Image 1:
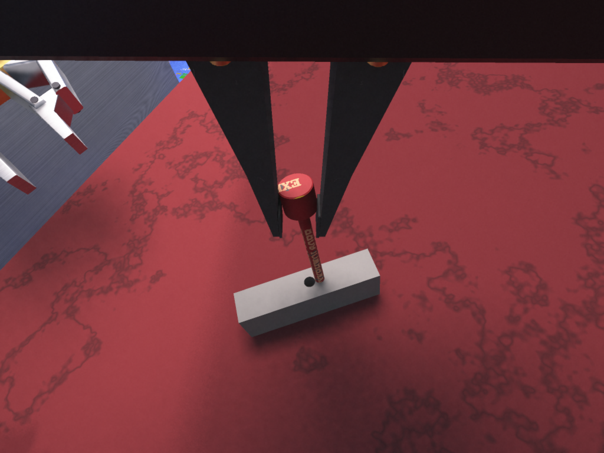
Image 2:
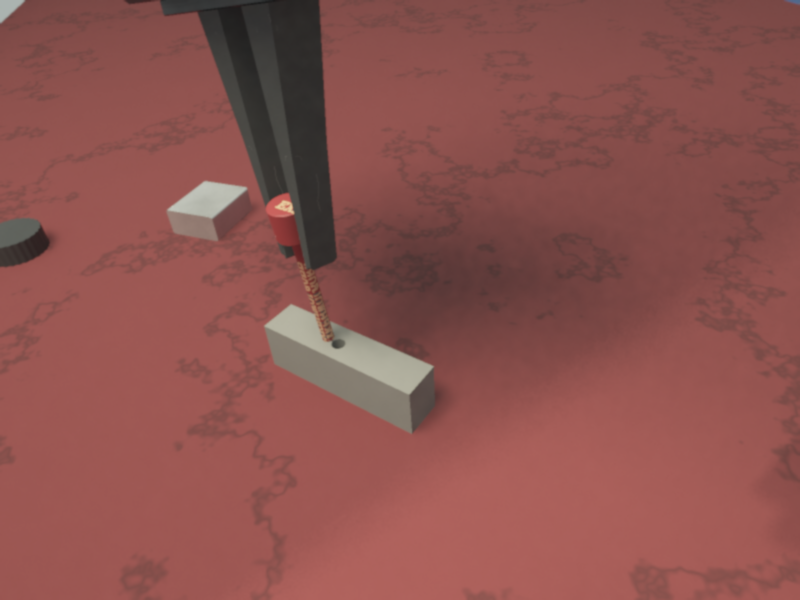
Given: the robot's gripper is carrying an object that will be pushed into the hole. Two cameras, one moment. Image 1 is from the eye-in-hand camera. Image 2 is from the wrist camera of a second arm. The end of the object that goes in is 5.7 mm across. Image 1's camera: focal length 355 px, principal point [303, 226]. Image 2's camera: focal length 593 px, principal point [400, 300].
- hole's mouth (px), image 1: [309, 281]
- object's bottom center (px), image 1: [319, 278]
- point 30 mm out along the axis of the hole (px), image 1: [300, 256]
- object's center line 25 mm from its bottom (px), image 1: [313, 253]
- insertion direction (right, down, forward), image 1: [0.17, 0.56, 0.81]
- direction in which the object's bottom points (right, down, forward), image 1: [0.18, 0.64, 0.74]
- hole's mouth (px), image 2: [338, 344]
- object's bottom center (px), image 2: [328, 338]
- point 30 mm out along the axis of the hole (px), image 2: [329, 292]
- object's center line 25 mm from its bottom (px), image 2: [316, 298]
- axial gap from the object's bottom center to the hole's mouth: 0.4 mm
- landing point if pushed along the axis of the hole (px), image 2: [328, 338]
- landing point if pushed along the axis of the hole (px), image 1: [319, 279]

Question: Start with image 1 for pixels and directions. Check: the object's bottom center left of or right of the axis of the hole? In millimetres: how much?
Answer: 6.2 mm right

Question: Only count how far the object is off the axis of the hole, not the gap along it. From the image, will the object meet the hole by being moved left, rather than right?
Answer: Yes

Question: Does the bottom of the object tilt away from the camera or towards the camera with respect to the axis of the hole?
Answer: towards

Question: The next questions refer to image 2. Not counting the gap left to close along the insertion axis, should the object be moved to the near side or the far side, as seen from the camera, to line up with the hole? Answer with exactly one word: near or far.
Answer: near

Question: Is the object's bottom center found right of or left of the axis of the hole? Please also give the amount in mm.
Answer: 3.9 mm left

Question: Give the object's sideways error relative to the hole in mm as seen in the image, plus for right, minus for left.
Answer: -3.9 mm
